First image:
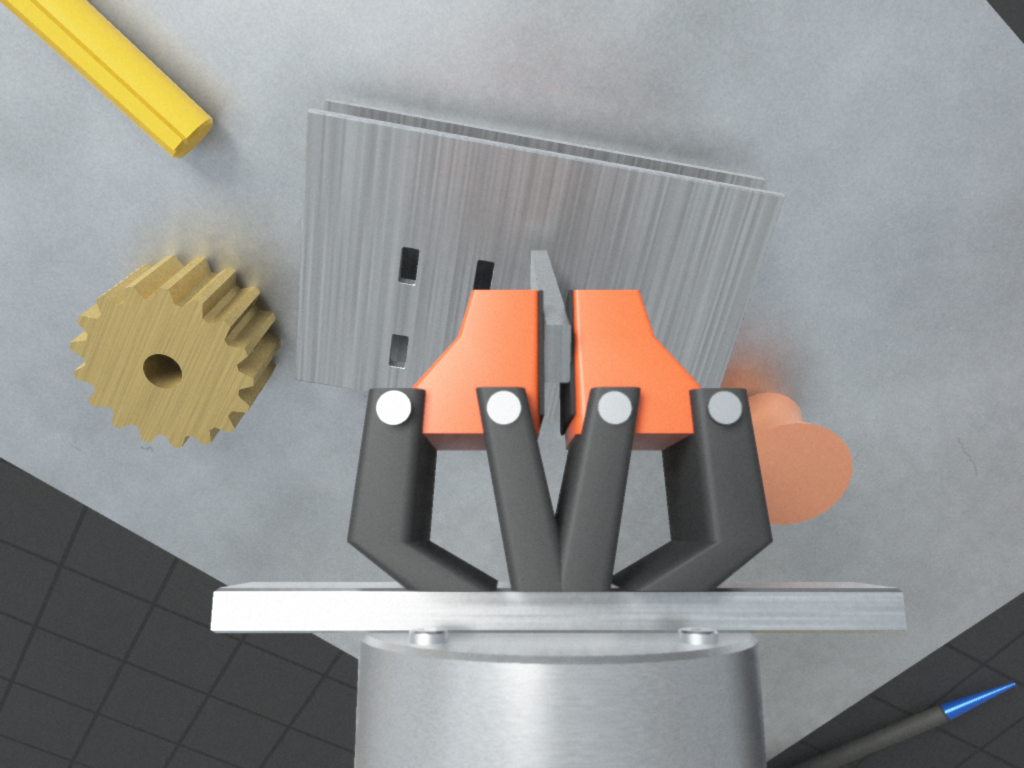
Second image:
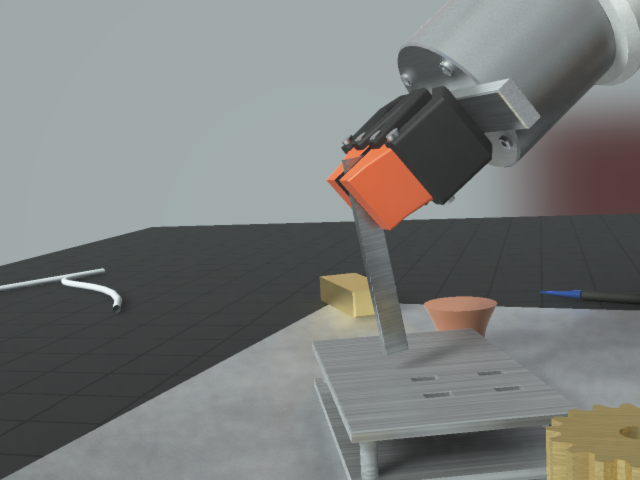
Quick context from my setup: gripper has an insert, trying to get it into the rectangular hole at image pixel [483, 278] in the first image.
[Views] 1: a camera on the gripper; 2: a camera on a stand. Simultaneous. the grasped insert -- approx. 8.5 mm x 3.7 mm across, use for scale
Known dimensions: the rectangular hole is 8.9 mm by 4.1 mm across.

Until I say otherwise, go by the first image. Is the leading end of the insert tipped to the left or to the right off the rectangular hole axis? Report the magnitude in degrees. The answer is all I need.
left, 1 degree

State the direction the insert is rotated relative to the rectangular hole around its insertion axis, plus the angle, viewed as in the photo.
counterclockwise, 10°

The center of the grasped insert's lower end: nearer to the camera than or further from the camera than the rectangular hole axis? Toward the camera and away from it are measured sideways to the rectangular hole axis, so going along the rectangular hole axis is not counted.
nearer

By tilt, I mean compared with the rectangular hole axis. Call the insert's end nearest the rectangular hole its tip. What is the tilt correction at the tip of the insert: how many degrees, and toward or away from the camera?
9° toward the camera
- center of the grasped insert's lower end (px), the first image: (538, 269)
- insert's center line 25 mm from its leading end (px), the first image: (543, 291)
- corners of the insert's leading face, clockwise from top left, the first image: (530, 250), (547, 250), (546, 287), (530, 287)
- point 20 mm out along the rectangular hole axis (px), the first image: (478, 311)
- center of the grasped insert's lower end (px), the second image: (396, 351)
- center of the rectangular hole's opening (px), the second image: (424, 378)
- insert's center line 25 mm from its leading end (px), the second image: (381, 282)
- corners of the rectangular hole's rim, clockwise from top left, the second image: (410, 377), (436, 375), (439, 379), (413, 381)
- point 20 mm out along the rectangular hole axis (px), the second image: (422, 319)
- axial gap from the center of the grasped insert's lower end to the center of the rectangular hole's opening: 6.7 mm
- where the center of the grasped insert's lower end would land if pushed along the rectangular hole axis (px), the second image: (396, 370)
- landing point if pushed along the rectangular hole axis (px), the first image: (538, 259)

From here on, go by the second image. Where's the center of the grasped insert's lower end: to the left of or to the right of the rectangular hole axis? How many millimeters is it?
left, 9.3 mm

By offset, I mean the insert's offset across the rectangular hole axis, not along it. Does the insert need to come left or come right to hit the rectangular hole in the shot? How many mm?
Right, 9.3 mm
